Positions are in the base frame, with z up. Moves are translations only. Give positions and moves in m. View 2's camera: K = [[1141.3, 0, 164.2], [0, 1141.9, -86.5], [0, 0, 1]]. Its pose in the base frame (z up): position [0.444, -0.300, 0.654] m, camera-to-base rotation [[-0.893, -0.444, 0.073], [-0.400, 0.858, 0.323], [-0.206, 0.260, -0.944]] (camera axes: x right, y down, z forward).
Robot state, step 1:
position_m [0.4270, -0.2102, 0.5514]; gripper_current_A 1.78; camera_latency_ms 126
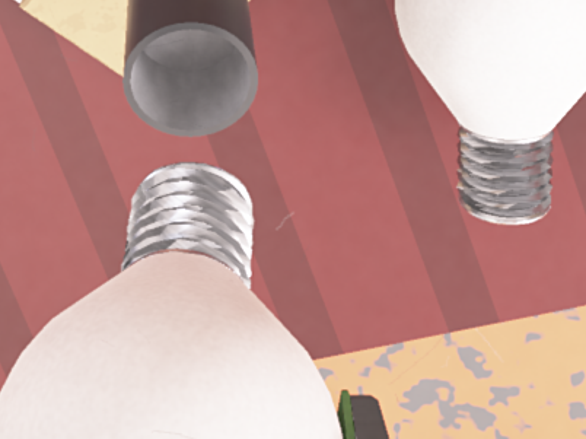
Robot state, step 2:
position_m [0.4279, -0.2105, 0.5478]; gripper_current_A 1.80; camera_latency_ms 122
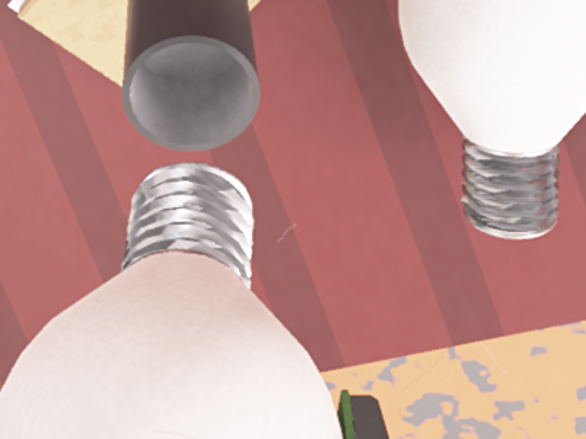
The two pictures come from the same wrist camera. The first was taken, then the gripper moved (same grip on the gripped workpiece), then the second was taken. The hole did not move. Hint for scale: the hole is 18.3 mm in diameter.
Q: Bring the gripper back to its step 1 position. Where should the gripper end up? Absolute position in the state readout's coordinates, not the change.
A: [0.4270, -0.2102, 0.5514]
